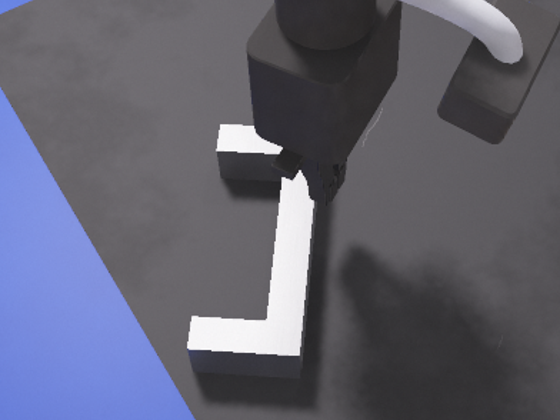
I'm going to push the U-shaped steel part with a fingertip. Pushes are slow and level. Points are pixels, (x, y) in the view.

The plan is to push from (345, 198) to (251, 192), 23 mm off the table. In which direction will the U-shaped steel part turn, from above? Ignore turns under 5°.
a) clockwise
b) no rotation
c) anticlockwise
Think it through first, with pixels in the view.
In the view, it goes mostly left.
The center of mass is at (275, 247). Projected to the push's height, it's at (275, 238).
The push's line passes above the center of mass.
Pushing left, above the center of mass, turns it counterclockwise.
Answer: c
